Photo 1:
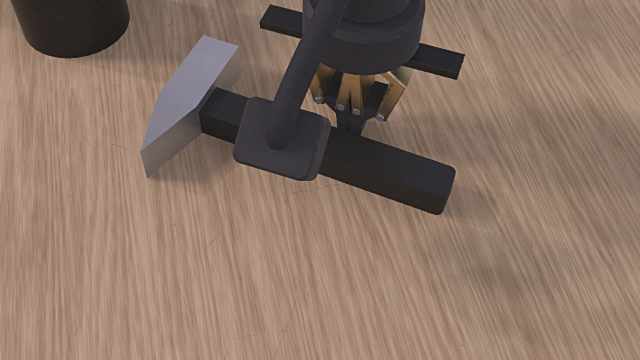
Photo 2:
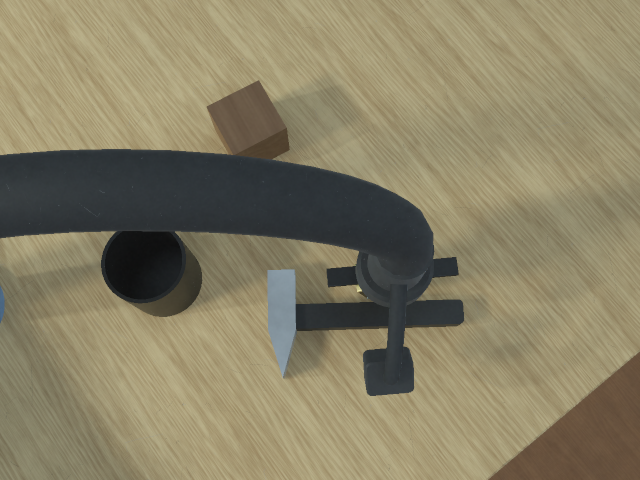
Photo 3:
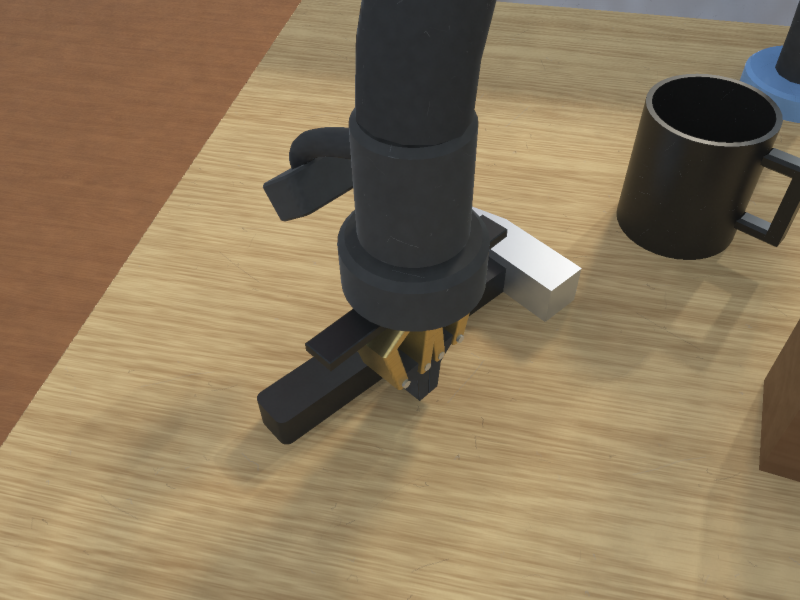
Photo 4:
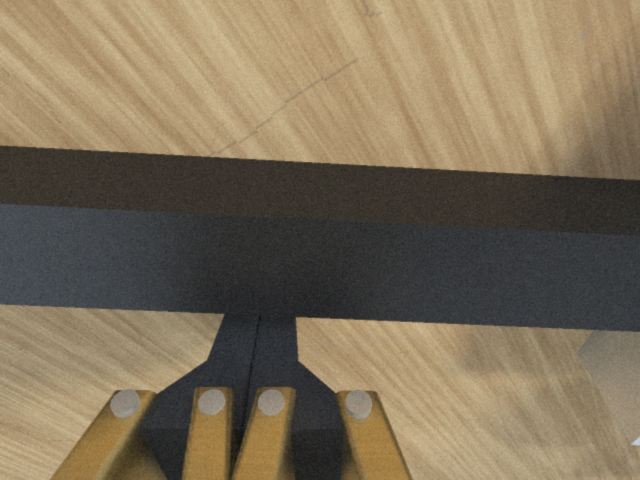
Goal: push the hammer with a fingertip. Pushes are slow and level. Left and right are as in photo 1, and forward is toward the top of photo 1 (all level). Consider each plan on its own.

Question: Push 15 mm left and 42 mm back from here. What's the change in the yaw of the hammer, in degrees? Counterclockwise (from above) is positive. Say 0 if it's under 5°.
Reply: -21

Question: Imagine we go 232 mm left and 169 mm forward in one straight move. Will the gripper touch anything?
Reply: Yes.

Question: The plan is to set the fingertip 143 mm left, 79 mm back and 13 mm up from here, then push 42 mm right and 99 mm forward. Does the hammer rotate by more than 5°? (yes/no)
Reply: yes

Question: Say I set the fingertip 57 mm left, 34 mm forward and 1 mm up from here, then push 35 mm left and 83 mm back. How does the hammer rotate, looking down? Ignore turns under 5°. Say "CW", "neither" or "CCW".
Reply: CW

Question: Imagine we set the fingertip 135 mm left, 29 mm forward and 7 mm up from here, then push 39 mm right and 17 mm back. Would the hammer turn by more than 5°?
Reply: No

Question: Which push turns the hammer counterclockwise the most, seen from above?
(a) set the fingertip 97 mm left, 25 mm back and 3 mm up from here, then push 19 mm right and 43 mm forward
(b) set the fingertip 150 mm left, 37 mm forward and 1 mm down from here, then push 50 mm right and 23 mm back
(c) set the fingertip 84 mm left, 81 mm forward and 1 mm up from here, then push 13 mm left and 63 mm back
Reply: (a)

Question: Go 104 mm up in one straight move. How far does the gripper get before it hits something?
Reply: All the way

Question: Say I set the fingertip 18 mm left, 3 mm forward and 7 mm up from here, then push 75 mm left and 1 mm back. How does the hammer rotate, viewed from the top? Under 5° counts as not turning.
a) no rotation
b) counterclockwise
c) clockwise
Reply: c

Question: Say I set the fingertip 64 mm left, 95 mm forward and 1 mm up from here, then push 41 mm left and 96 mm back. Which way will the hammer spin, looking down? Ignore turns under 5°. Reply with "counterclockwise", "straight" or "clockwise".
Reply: straight

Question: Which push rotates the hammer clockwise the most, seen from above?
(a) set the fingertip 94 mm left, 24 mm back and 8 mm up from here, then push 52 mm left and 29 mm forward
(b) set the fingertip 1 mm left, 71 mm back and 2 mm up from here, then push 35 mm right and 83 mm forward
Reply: (a)
